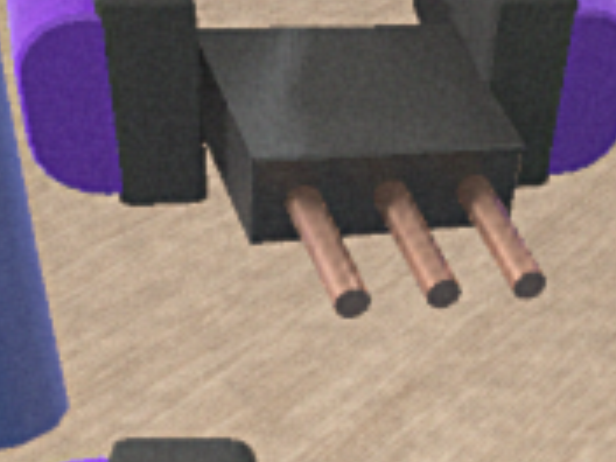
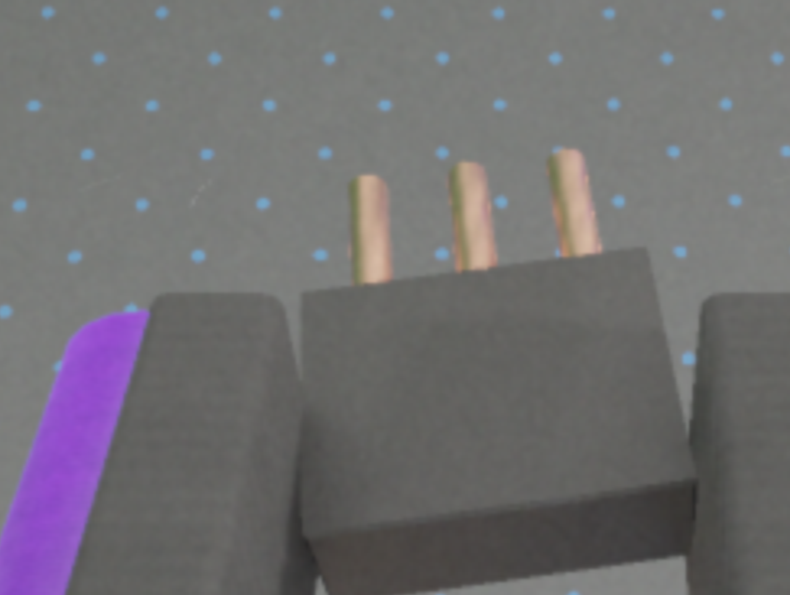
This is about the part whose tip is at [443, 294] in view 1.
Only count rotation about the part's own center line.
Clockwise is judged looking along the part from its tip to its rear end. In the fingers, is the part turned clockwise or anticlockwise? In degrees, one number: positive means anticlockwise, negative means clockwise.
-4
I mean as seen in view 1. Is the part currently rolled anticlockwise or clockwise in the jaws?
clockwise
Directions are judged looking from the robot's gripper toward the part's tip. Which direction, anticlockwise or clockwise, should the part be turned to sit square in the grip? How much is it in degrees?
clockwise, 4°
